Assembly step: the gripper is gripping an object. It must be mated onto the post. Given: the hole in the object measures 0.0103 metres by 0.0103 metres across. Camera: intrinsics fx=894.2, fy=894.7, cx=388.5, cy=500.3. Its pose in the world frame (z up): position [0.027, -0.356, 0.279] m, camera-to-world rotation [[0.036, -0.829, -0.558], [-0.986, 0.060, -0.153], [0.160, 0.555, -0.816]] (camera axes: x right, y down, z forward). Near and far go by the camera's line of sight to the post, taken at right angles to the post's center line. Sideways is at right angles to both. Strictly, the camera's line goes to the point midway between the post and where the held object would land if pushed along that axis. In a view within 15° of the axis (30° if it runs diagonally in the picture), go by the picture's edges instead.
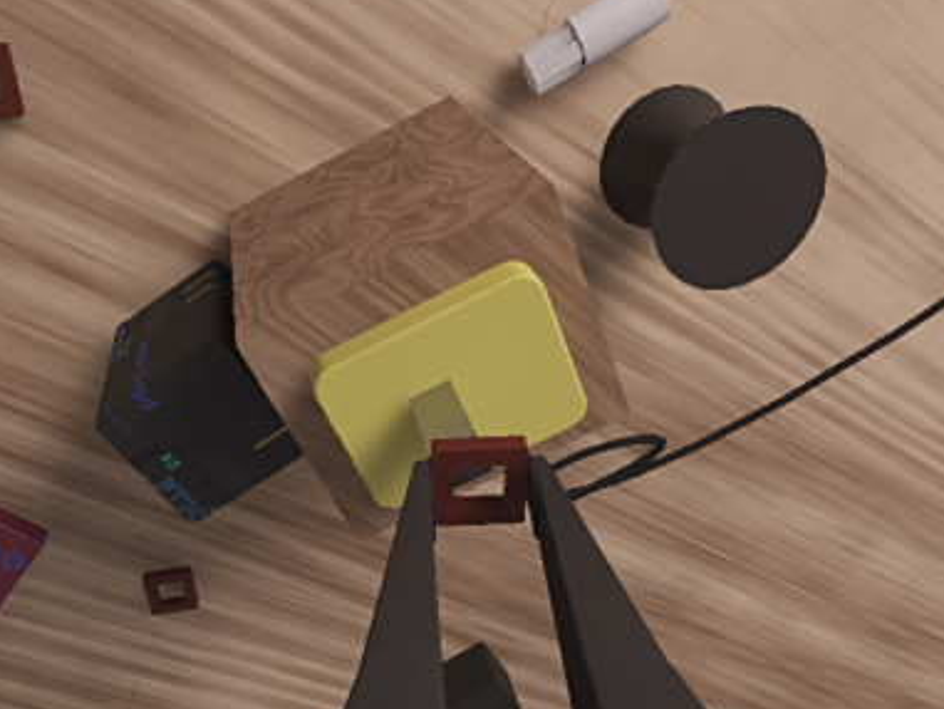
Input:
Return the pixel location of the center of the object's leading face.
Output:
(477, 474)
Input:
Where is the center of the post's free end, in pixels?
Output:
(462, 462)
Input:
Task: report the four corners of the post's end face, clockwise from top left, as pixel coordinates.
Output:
(430, 455), (476, 433), (493, 470), (449, 491)
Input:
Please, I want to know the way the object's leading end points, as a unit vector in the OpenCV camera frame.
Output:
[-0.01, -0.61, 0.79]
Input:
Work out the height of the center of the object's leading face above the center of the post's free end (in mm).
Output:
3
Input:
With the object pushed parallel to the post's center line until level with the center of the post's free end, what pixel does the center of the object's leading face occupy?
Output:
(473, 465)
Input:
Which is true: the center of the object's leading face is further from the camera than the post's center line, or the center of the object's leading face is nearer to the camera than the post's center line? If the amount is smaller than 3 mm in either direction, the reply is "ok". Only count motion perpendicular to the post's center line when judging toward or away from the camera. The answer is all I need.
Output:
ok
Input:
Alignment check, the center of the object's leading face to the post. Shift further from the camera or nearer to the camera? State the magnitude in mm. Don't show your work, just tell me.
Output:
2 mm nearer
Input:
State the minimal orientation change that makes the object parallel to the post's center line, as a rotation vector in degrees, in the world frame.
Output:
[9, 4, 0]
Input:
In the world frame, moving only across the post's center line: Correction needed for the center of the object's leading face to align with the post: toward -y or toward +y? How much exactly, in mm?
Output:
2 mm +y
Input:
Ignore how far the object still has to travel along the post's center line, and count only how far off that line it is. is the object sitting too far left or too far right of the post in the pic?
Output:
too far right
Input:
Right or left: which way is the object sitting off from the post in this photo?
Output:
right
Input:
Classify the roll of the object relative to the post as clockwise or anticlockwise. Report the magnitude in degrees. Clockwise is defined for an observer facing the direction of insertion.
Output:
21 degrees clockwise
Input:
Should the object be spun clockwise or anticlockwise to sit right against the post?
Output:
anticlockwise
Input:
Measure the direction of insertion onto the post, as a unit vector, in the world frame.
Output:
[0.00, 0.00, -1.00]
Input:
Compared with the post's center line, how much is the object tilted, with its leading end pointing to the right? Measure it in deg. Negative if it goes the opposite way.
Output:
10
